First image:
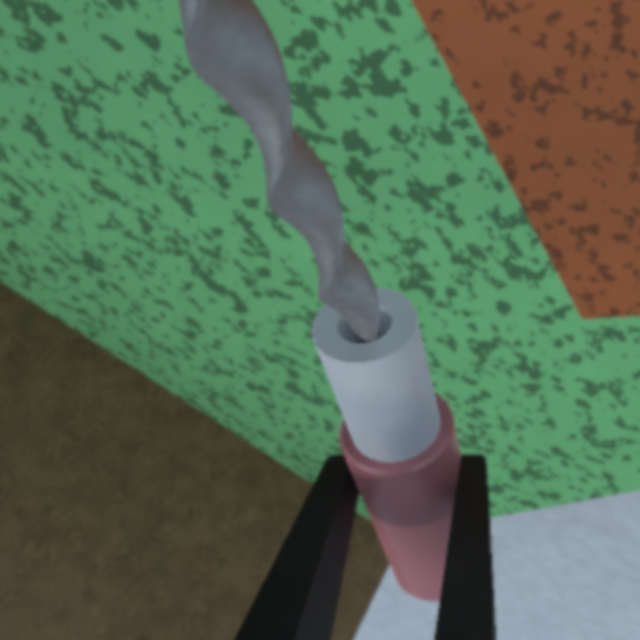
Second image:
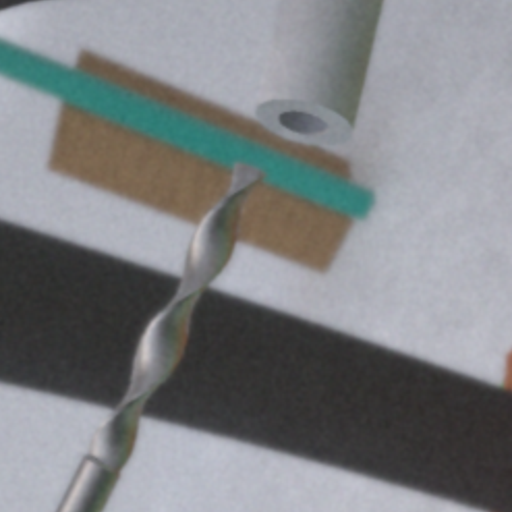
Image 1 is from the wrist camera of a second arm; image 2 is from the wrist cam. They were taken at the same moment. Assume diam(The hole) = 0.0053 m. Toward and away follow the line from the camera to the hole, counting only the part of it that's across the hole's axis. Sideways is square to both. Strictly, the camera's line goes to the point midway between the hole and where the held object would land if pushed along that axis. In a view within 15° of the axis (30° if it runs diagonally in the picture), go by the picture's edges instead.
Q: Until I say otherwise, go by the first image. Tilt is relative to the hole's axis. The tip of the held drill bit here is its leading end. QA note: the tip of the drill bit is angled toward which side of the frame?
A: Right
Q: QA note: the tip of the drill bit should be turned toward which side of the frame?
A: Left
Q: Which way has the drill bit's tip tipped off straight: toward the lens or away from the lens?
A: Away from the lens, by 15°.
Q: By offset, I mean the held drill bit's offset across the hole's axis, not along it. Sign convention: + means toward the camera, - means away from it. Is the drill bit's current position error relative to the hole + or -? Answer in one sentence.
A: The error is +.
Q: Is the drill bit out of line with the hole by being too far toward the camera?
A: Yes
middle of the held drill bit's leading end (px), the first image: (360, 320)
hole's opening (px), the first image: (364, 323)
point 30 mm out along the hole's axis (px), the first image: (265, 1)
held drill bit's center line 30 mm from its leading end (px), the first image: (225, 36)
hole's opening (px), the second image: (303, 123)
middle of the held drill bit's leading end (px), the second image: (250, 169)
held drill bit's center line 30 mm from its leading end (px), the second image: (121, 427)
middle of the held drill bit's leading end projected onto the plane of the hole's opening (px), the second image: (261, 121)
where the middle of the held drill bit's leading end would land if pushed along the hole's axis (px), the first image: (372, 357)
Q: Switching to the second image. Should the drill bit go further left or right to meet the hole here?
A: right
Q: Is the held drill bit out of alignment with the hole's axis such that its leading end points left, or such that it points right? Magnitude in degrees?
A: right, 15°
